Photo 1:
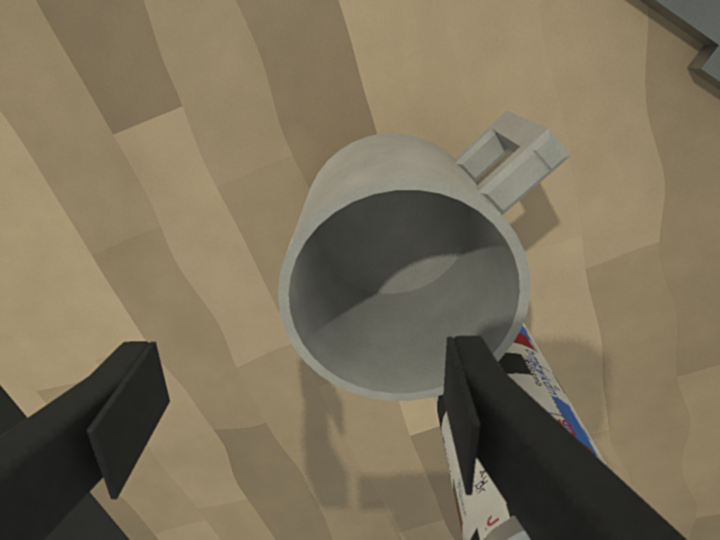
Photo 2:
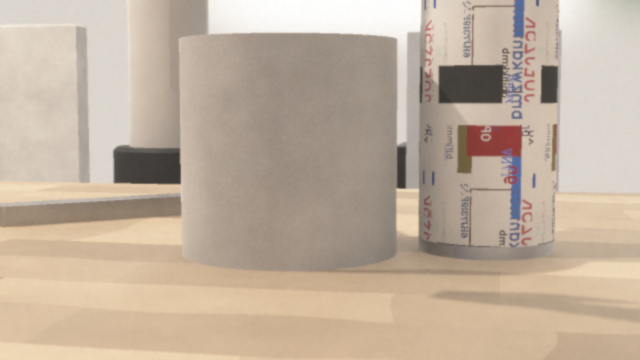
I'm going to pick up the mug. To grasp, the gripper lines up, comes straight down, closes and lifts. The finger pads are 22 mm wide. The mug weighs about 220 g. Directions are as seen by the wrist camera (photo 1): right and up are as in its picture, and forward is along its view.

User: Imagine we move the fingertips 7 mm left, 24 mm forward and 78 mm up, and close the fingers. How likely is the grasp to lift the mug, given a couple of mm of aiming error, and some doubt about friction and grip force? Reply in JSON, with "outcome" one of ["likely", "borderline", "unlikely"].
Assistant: {"outcome": "unlikely"}

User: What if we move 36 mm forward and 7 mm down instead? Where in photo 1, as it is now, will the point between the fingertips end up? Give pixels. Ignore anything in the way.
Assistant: (315, 367)

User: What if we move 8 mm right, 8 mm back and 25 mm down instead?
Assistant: (330, 468)

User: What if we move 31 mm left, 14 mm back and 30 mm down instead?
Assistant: (177, 494)

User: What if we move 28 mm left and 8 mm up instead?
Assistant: (209, 343)
